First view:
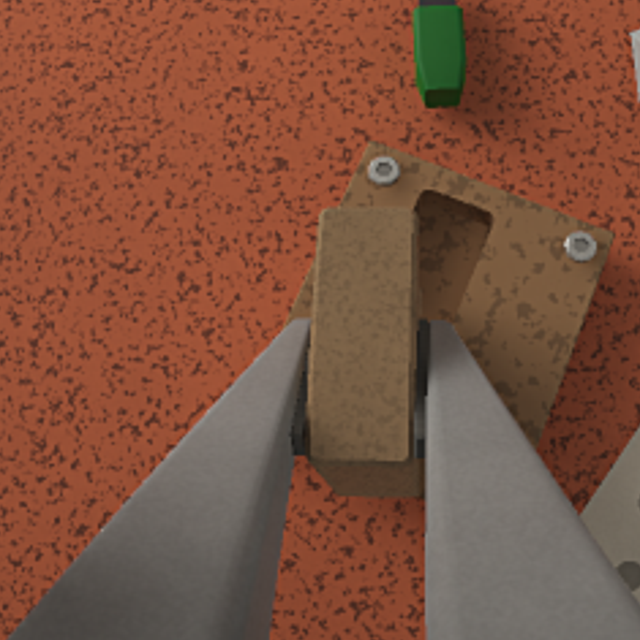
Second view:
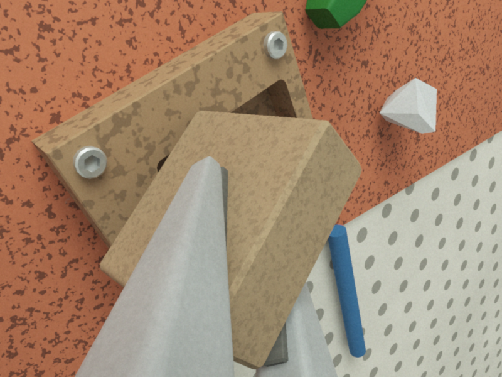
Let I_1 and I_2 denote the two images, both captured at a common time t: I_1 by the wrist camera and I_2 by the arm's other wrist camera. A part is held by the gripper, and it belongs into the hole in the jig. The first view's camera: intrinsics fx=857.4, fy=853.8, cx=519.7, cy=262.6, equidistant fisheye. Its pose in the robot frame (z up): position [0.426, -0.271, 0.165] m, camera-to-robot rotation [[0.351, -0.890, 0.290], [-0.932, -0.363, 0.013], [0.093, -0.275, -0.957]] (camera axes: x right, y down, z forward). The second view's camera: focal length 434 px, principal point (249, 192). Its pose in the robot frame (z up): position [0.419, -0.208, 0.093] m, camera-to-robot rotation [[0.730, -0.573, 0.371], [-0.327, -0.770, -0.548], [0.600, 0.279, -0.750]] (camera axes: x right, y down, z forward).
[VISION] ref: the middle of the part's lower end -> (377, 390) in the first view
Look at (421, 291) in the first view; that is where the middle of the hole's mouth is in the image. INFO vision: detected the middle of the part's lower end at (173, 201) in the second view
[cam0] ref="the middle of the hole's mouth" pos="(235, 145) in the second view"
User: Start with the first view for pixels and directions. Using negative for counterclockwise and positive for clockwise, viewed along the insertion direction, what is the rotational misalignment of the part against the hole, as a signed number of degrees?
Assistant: -22°
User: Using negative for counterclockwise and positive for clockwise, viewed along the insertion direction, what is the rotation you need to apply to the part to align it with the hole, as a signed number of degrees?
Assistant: +22°
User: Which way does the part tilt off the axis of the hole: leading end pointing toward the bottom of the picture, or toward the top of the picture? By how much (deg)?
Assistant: down, 7°
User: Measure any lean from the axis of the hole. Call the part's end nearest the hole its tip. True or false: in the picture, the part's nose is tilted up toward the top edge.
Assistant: False
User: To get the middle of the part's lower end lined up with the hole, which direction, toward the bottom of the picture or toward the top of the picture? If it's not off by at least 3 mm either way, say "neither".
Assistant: up
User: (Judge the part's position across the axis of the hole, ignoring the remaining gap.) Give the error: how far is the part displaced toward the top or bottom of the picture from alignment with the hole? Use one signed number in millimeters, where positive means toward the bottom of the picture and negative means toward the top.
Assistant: +19.1 mm
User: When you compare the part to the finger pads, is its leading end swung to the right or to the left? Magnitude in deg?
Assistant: 0°
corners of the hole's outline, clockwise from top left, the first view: (423, 186), (497, 214), (420, 403), (342, 371)
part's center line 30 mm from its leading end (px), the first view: (364, 338)
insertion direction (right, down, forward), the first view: [-0.09, 0.27, 0.96]
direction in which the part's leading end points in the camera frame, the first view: [-0.10, 0.39, 0.92]
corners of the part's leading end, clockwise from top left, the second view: (198, 112), (234, 148), (149, 290), (100, 265)
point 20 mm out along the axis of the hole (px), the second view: (293, 165)
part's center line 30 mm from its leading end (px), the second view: (275, 238)
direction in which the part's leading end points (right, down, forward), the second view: [-0.66, -0.18, 0.72]
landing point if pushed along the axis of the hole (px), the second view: (165, 196)
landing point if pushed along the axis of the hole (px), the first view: (379, 393)
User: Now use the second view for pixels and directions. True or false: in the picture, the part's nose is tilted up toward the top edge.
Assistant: False
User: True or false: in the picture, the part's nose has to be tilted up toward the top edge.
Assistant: True
